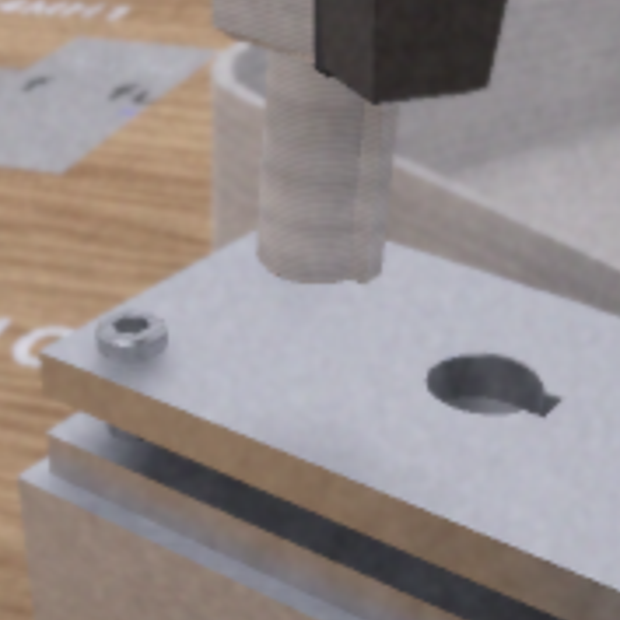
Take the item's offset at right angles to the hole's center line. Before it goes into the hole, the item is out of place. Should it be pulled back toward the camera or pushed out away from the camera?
Pushed out
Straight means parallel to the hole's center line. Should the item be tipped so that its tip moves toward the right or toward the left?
Its tip should move toward the right.
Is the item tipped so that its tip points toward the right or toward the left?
Its tip points toward the left.
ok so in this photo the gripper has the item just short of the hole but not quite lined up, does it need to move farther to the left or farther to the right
farther to the right
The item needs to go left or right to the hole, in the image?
Right
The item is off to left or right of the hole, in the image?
Left
